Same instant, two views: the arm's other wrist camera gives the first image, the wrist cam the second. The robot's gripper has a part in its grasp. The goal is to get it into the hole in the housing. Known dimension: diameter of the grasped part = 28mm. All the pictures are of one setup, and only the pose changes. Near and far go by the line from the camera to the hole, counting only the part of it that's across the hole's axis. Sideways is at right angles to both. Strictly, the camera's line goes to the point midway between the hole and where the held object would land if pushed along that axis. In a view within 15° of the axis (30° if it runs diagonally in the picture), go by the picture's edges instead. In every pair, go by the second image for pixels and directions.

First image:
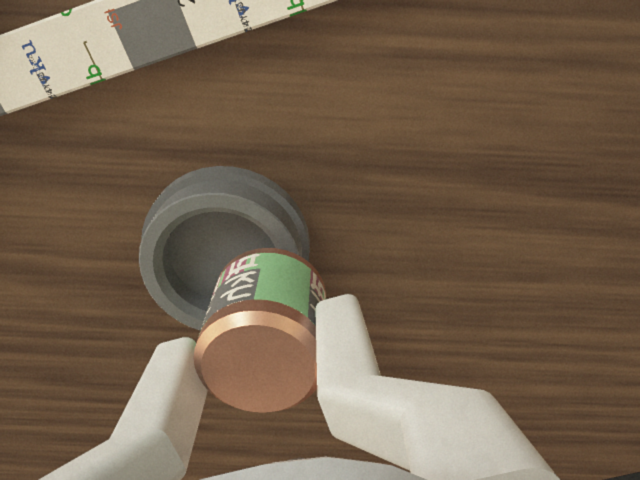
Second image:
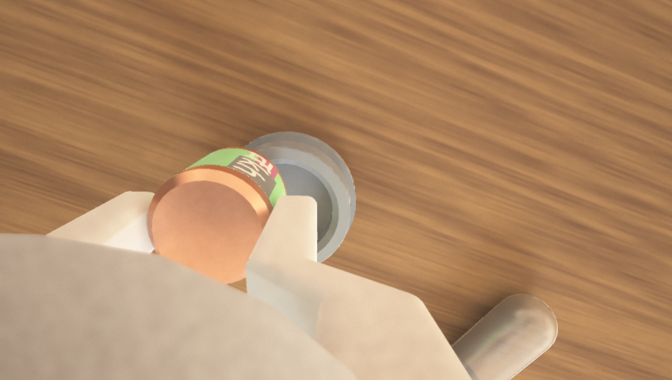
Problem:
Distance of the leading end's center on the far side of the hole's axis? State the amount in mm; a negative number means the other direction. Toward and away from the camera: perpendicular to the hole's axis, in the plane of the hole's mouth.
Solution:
-0.9
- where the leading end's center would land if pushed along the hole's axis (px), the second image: [243, 187]
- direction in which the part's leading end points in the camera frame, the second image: [-0.01, -0.29, 0.96]

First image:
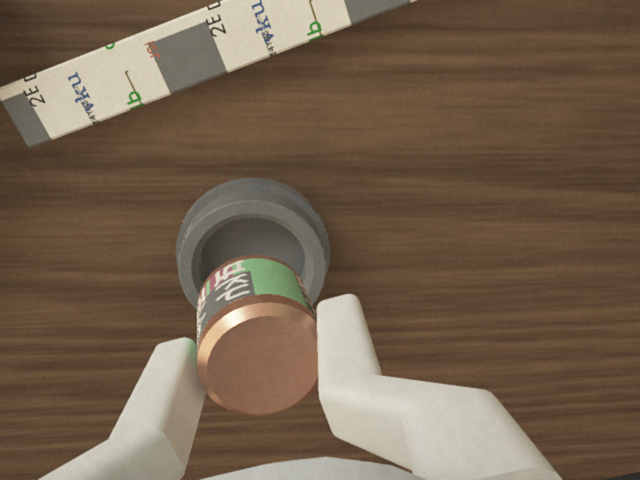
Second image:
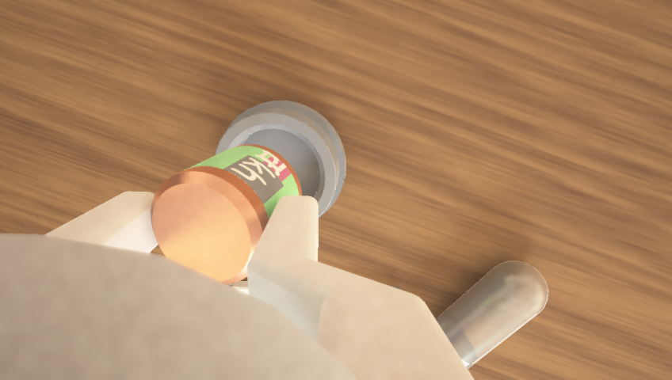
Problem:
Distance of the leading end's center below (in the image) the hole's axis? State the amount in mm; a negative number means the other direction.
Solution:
-1.0
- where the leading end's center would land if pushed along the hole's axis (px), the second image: [273, 172]
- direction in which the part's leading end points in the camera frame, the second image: [0.23, -0.34, 0.91]

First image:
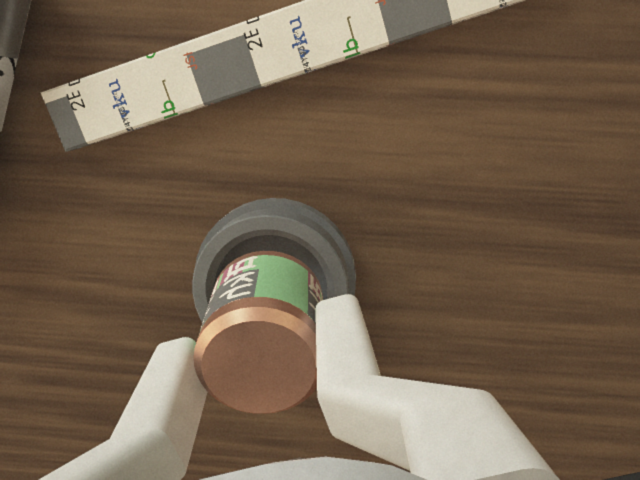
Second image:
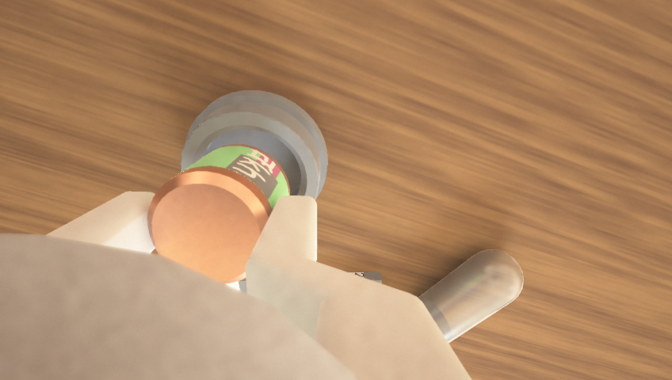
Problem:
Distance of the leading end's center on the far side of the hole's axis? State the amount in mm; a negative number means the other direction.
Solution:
0.9
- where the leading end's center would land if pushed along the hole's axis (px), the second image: [247, 180]
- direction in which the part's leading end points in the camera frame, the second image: [0.04, -0.34, 0.94]

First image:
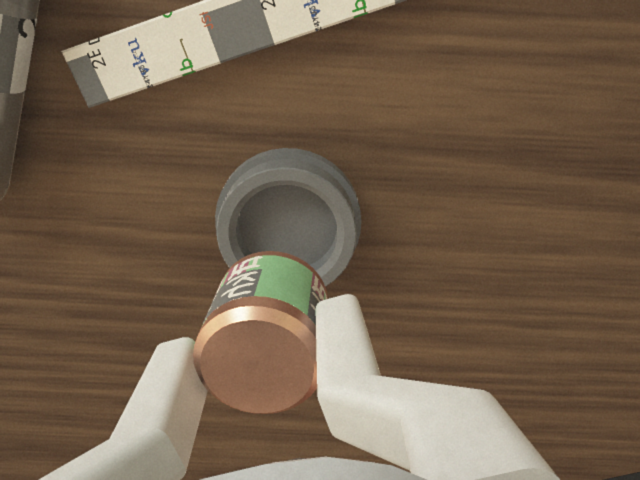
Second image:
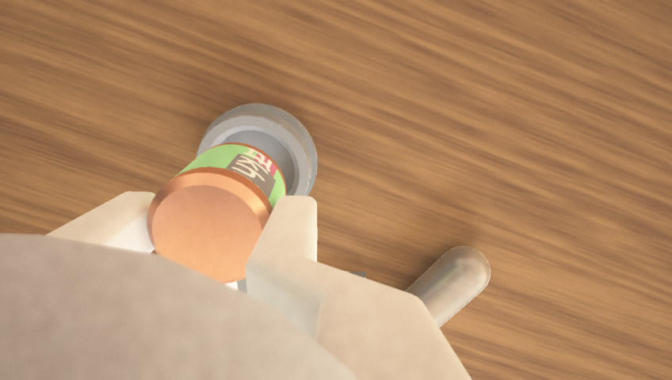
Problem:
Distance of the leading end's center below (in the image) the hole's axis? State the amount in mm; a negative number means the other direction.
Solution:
-4.7
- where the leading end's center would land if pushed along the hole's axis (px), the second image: [259, 160]
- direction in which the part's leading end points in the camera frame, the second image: [-0.02, -0.36, 0.93]

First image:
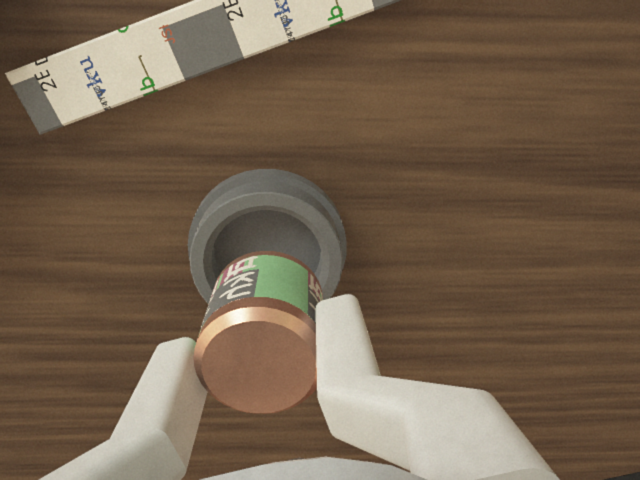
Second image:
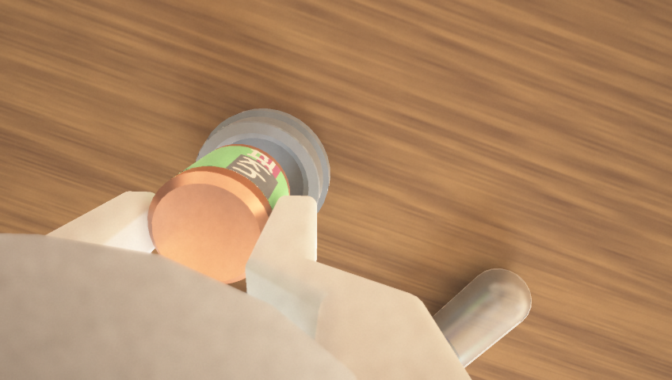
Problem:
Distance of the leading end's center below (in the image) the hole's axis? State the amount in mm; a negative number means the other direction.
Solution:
-3.2
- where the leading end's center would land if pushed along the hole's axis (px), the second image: [255, 176]
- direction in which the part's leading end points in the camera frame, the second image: [0.04, -0.34, 0.94]
